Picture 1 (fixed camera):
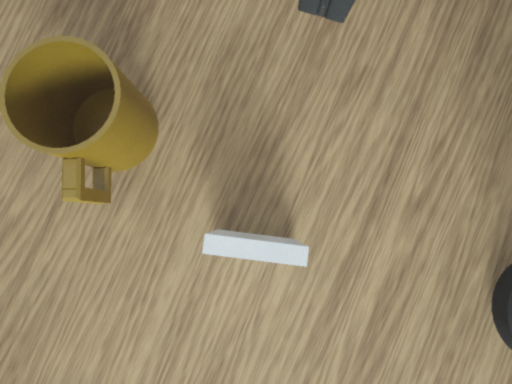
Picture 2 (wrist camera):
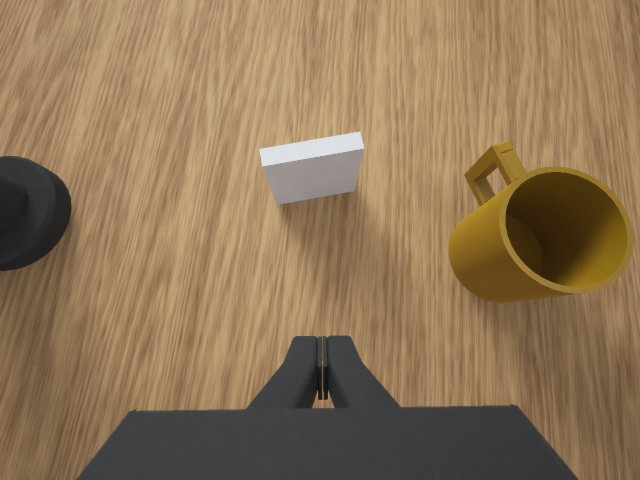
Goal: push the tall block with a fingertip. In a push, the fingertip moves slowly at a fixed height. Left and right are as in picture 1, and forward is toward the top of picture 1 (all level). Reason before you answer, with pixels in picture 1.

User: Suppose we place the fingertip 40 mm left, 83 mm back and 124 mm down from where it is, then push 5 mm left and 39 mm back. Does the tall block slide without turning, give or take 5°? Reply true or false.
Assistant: Center of mass: (255, 245)
Path: (242, 205) to (235, 254)
Looking along the push, its line passes 14 mm right of the center of mass.
Pushing on the right turns it counterclockwise.
Answer: false
